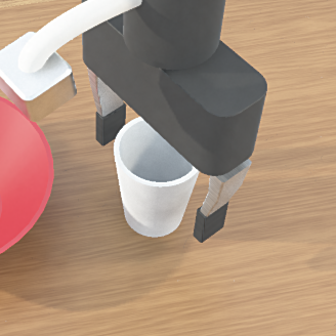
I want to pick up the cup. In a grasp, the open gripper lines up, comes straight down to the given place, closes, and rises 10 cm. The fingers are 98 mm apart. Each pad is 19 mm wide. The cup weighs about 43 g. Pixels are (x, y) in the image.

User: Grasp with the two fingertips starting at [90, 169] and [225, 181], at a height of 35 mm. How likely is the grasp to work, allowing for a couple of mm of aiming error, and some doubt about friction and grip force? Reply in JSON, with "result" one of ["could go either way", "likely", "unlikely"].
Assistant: {"result": "likely"}
